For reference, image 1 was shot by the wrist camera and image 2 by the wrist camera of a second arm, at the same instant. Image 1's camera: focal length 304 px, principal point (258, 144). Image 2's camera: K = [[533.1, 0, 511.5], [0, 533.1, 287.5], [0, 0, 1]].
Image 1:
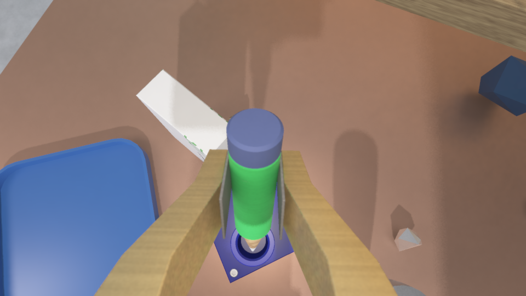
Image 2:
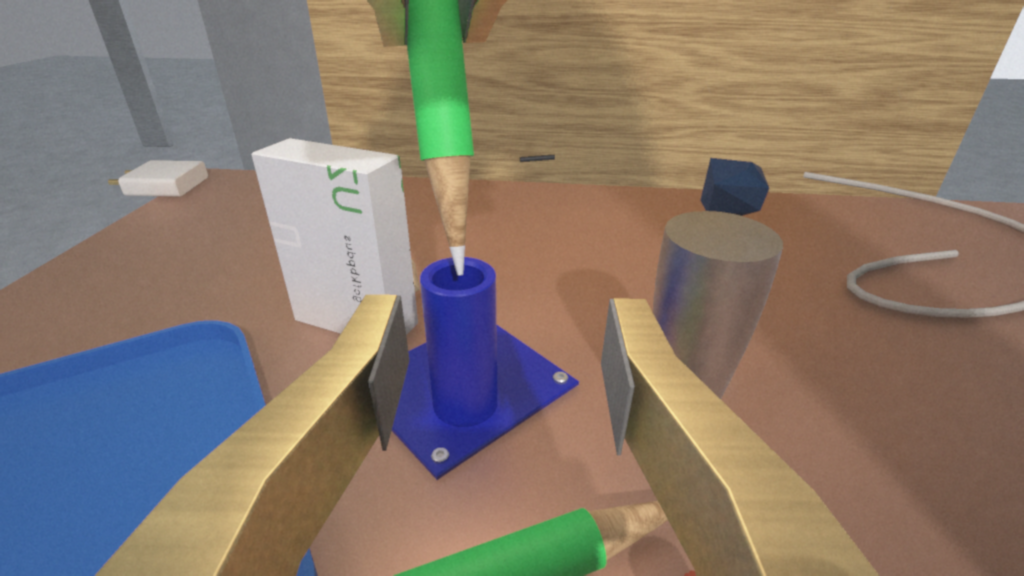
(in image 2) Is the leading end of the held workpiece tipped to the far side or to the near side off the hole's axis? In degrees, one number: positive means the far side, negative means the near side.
-23
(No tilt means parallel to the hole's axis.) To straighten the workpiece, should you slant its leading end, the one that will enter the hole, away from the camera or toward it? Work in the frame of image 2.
away
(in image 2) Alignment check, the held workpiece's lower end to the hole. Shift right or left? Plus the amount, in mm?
Left, 1 mm
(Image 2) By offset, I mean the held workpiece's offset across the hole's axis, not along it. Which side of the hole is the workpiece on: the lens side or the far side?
the lens side
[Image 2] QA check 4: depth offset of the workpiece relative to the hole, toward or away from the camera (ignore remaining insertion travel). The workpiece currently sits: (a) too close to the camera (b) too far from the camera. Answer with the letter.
a
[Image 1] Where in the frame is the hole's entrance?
(252, 242)
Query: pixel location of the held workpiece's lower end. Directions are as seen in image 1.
(252, 249)
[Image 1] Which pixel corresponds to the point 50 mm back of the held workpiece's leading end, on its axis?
(253, 209)
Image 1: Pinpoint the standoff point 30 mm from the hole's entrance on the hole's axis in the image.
(251, 246)
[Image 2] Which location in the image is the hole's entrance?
(458, 274)
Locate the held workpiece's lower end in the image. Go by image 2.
(460, 274)
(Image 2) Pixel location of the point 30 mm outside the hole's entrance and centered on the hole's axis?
(453, 188)
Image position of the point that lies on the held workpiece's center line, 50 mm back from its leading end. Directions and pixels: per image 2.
(442, 113)
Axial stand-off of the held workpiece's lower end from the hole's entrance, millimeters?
2 mm
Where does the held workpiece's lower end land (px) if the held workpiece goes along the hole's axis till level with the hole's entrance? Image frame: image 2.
(460, 279)
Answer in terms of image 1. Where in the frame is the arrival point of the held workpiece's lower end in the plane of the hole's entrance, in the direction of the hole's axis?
(252, 249)
